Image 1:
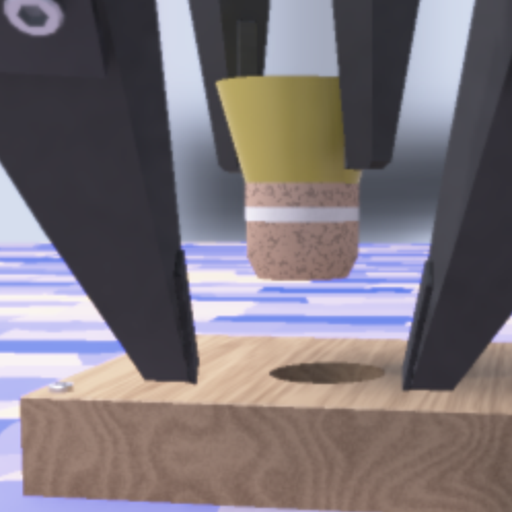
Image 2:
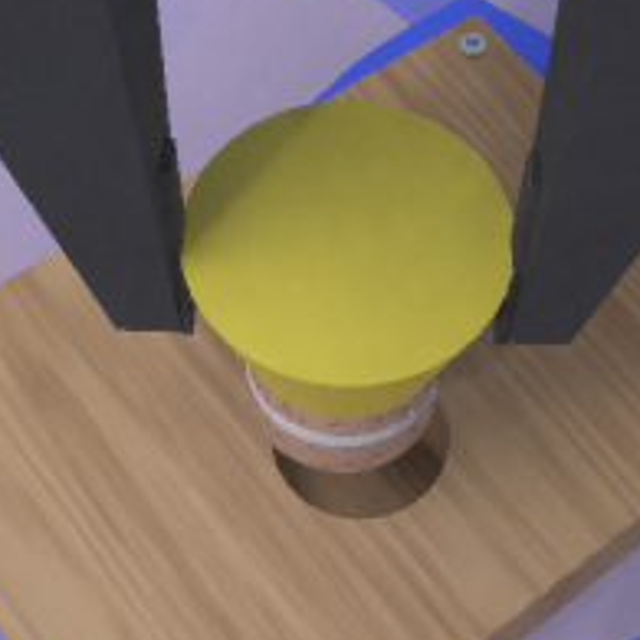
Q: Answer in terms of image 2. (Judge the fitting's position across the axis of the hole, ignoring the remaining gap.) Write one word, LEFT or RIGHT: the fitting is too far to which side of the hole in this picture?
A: LEFT
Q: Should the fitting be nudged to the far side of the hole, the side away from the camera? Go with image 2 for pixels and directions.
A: Yes
